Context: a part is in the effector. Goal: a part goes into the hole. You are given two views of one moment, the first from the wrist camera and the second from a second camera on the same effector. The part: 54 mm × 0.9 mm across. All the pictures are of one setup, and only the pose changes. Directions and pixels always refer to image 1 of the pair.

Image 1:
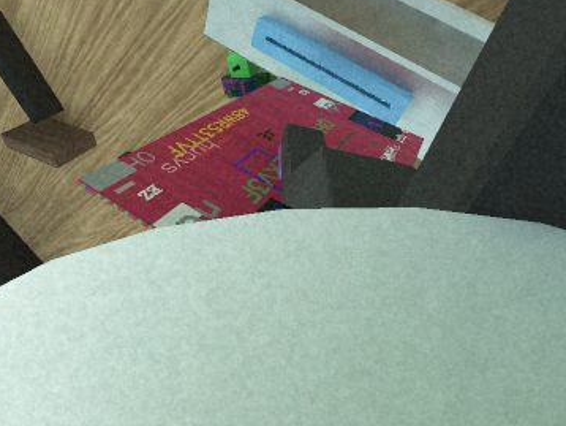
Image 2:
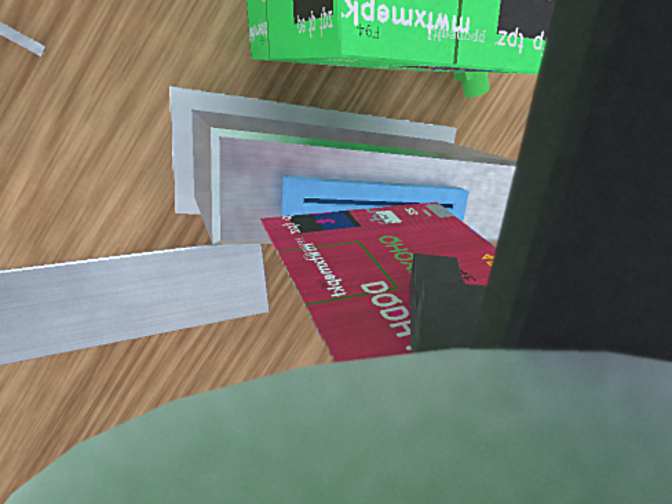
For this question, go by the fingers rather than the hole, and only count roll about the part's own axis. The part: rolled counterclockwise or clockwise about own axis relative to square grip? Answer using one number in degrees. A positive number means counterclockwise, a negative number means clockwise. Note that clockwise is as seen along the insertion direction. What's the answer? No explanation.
0
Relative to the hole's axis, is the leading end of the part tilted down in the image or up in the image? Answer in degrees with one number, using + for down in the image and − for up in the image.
8
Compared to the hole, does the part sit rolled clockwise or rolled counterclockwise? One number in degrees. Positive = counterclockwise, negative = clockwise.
7

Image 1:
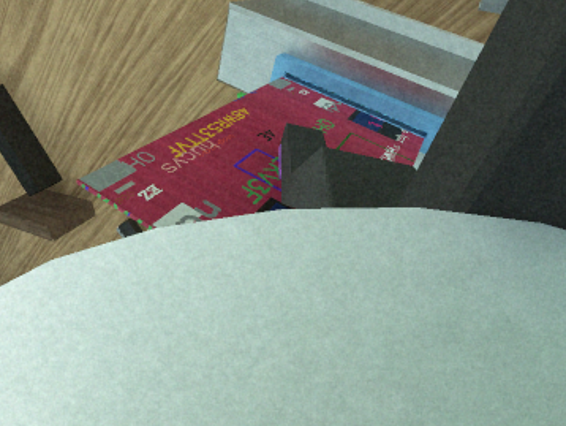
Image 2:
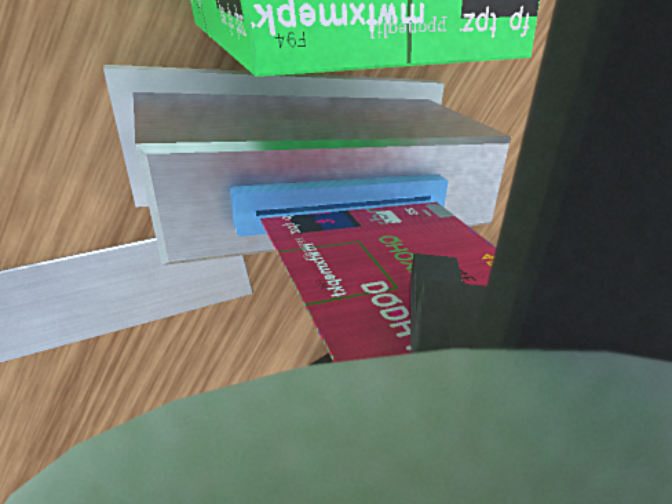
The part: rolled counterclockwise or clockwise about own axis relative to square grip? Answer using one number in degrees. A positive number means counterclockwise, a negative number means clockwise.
0
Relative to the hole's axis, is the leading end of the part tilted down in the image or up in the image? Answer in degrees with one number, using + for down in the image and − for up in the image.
0
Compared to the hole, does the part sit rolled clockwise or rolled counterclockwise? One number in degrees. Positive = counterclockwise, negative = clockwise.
0

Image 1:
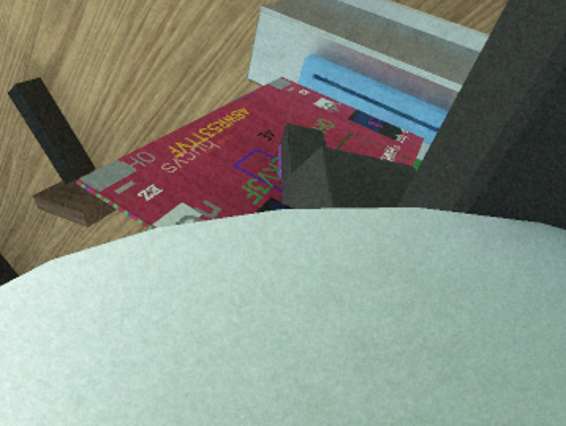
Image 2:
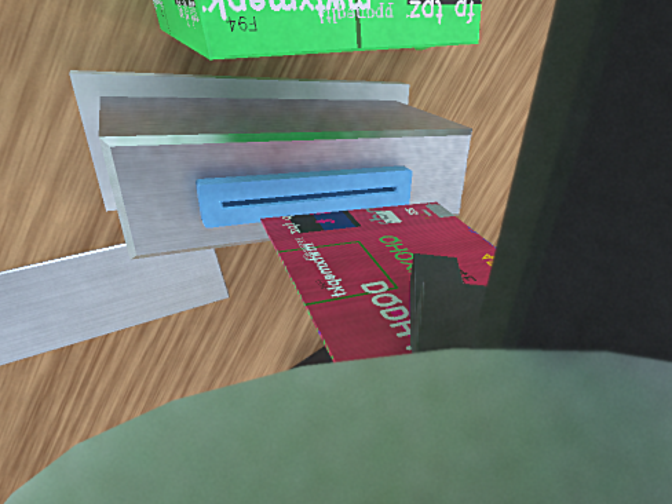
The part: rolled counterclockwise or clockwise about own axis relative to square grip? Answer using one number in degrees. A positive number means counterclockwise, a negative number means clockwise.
0
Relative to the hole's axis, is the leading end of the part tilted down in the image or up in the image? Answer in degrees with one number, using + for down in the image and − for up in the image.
2
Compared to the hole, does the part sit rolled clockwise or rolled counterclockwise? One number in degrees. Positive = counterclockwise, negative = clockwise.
0

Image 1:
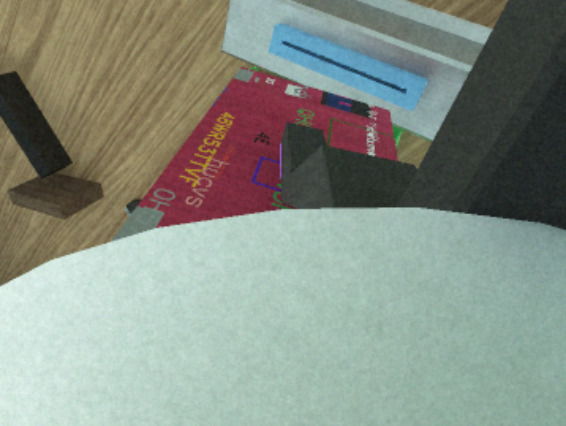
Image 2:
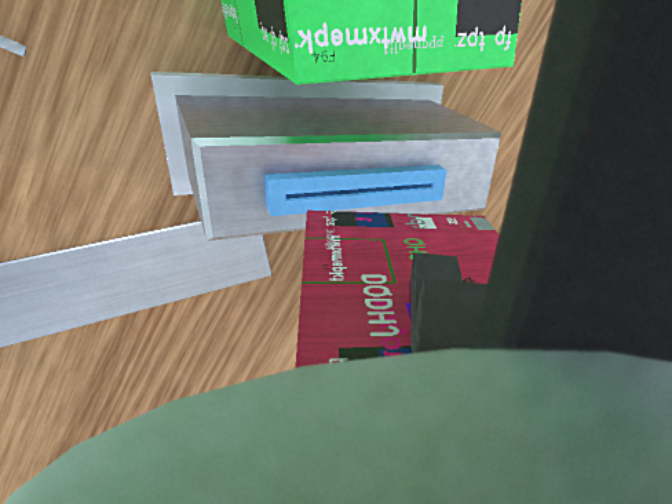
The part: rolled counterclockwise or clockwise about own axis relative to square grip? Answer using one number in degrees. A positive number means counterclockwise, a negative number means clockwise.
0
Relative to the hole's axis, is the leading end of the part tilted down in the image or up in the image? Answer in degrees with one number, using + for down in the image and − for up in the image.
-7
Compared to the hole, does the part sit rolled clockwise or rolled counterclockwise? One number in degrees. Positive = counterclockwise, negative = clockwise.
0

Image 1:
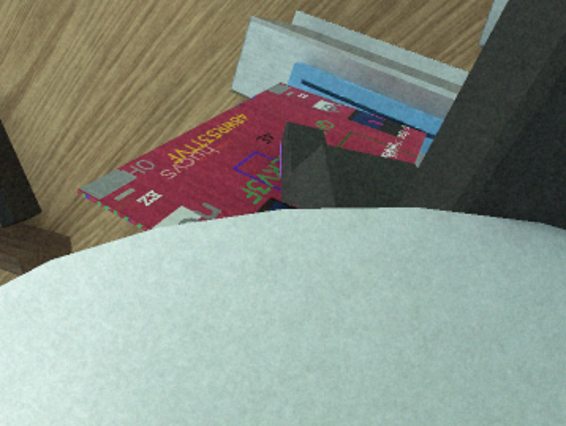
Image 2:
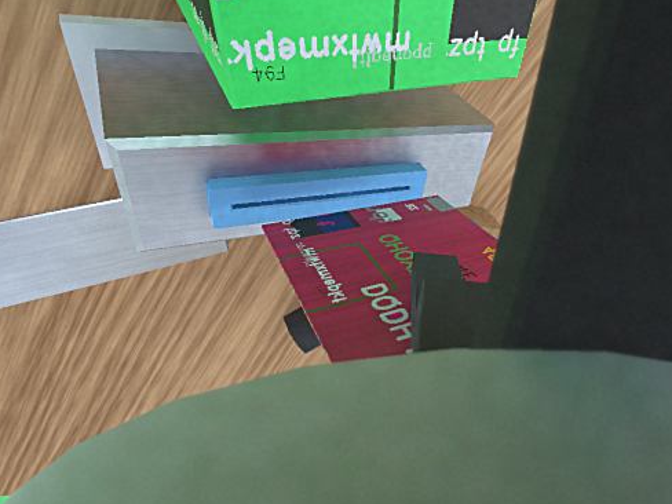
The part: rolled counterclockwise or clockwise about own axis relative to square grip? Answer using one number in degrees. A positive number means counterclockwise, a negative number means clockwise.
4
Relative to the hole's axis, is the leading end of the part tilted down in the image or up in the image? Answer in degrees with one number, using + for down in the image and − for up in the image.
-11
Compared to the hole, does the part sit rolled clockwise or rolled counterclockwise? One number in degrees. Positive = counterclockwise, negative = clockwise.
4

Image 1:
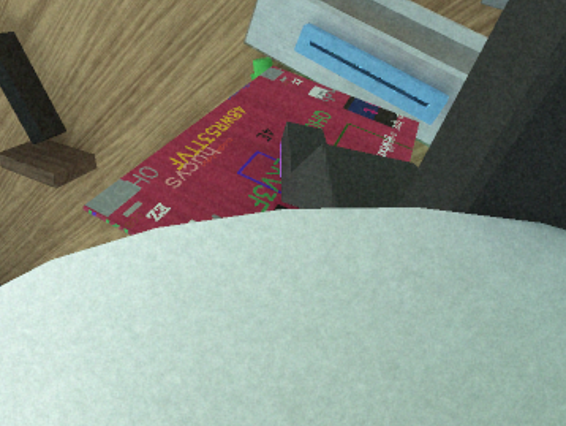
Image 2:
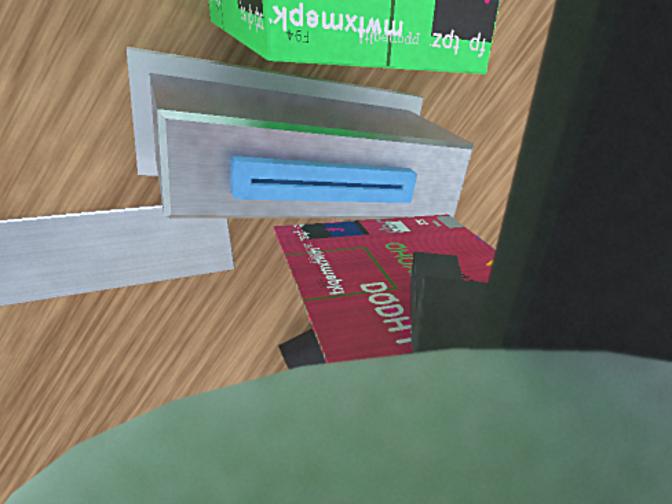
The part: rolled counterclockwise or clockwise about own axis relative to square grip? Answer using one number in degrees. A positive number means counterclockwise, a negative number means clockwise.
0
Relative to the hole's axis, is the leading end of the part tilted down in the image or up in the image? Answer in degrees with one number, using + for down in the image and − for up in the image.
-5
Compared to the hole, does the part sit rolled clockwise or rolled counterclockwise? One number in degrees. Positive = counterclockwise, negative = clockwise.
6
